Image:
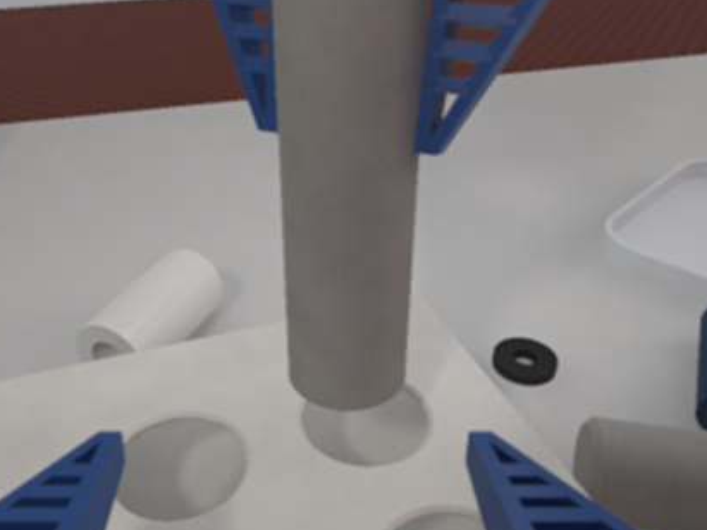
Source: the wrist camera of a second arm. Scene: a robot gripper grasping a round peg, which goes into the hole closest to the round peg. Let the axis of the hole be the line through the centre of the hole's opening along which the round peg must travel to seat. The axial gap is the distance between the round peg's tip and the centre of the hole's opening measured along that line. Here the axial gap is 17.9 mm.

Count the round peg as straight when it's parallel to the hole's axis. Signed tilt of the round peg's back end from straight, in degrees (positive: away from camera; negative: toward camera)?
+3°
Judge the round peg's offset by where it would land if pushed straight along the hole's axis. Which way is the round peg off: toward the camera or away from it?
Toward the camera, 6 mm.
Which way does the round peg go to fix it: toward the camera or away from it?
Away from the camera, 6 mm.
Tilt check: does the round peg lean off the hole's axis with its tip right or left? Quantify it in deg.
1° right
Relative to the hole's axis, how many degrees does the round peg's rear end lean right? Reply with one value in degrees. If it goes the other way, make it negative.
-1
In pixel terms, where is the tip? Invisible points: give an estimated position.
(346,378)
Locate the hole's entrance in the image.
(364,415)
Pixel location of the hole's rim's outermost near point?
(363,464)
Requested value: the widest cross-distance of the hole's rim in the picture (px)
128
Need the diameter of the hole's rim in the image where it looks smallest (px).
90
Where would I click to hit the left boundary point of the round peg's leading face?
(296,376)
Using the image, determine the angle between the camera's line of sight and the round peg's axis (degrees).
51
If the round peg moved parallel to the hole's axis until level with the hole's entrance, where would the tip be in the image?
(345,429)
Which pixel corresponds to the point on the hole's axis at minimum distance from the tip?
(366,364)
